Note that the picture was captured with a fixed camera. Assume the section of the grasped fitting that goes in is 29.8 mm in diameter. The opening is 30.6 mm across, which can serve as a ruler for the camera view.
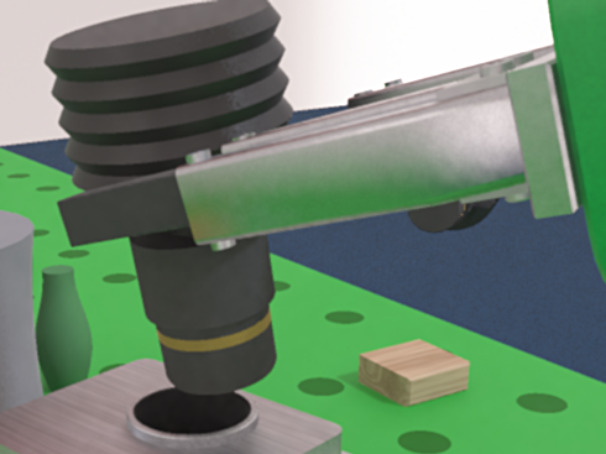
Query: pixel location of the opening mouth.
(192, 408)
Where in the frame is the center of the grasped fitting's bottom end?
(222, 368)
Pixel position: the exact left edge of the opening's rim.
(135, 410)
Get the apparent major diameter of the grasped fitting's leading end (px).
106 px
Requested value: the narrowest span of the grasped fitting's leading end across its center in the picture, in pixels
47 px
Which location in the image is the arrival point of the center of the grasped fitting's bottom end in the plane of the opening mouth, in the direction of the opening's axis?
(222, 404)
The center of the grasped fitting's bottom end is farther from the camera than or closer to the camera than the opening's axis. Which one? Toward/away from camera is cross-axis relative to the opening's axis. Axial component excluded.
farther
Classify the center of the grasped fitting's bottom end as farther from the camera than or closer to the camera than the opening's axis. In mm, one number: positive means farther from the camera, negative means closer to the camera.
2
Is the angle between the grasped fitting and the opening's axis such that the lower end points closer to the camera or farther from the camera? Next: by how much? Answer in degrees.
farther, 4°
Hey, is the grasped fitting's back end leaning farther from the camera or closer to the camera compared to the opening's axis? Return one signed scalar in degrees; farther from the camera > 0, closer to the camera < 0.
-4
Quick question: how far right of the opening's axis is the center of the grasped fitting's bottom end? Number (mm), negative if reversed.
8
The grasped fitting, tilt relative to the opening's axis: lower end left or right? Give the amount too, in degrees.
right, 8°
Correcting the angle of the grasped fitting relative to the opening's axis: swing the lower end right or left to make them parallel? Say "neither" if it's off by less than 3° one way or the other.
left
